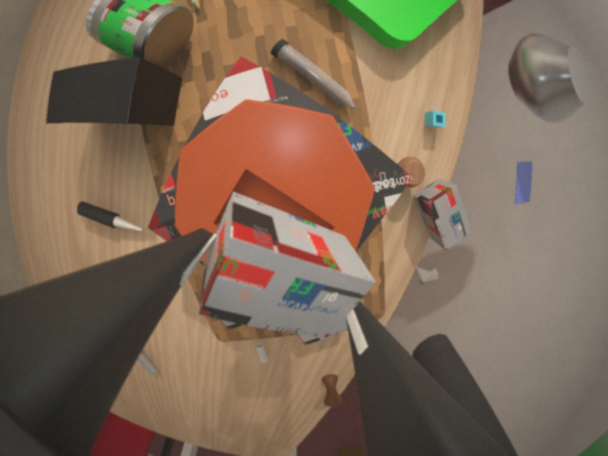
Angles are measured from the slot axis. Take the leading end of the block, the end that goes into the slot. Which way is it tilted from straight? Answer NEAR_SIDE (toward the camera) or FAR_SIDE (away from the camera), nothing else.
NEAR_SIDE

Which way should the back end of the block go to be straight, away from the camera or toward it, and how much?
Toward the camera, 8 degrees.

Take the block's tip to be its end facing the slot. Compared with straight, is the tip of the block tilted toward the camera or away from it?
The tip is tilted 8° toward the camera.

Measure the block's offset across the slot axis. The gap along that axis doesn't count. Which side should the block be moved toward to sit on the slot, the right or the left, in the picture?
left

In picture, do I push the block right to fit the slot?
No

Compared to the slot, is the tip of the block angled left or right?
Left.

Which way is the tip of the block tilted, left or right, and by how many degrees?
Left, 13 degrees

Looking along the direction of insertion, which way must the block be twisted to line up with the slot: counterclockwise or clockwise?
clockwise

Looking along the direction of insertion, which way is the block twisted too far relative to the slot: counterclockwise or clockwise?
counterclockwise

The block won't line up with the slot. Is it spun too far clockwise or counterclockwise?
It's spun 7° too far counterclockwise.
